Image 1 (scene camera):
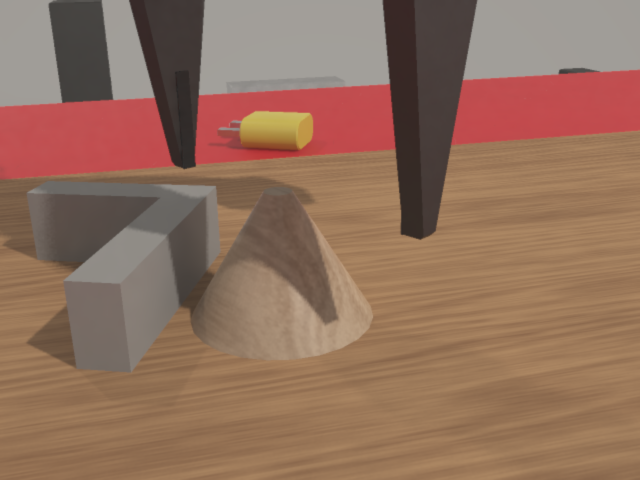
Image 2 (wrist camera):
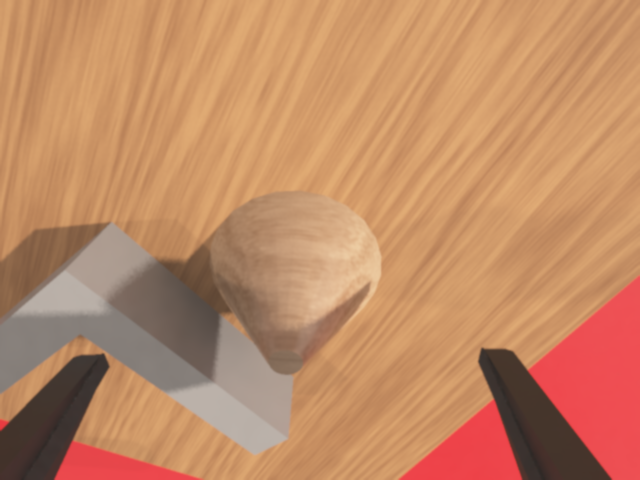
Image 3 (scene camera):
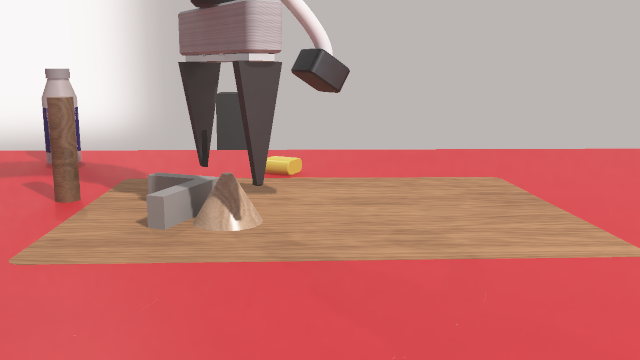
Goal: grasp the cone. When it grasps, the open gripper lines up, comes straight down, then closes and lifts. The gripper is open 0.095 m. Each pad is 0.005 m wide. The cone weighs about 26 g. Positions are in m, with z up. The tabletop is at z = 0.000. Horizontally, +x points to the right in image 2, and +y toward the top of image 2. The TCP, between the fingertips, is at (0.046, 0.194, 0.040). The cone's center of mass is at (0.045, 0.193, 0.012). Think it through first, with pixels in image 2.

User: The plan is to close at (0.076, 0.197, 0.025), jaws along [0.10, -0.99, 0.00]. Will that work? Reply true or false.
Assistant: Open fingertips: (399, 144) and (401, 416)
Their height above the table: 0.025 m
Way in: clear.
Between the pads: nothing. They close 0.015 m to the side of it.
Answer: false
